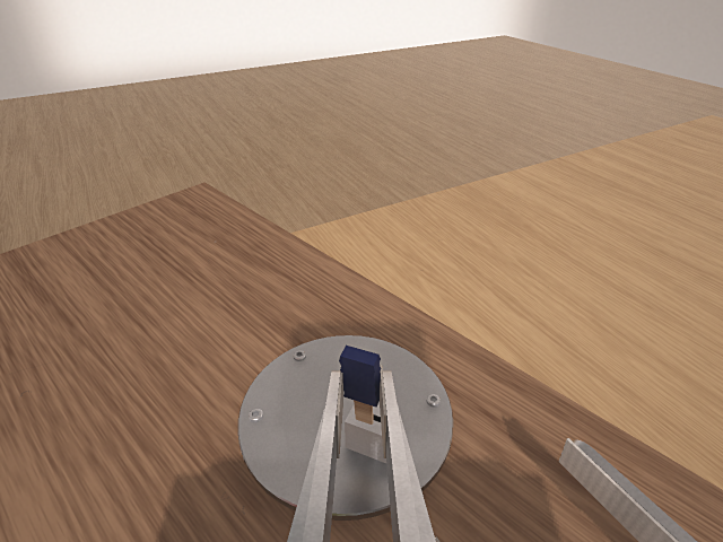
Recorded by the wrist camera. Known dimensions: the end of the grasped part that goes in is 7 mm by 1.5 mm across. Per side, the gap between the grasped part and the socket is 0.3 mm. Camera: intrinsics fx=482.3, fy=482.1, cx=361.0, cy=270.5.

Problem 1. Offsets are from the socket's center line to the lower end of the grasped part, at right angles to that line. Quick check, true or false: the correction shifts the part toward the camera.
False

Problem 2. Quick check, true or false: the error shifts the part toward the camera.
True

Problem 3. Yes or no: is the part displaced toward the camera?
Yes

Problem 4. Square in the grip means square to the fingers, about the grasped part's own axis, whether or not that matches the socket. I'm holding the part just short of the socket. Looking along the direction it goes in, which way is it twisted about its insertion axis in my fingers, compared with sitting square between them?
Clockwise

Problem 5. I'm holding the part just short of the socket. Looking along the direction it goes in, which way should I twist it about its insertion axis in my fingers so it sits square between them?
Counterclockwise

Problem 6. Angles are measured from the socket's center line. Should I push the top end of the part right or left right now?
Right

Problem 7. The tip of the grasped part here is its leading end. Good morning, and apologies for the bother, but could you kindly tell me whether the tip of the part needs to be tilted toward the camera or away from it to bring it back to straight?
Toward

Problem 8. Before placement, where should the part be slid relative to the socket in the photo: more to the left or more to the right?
It should be slid more to the right.
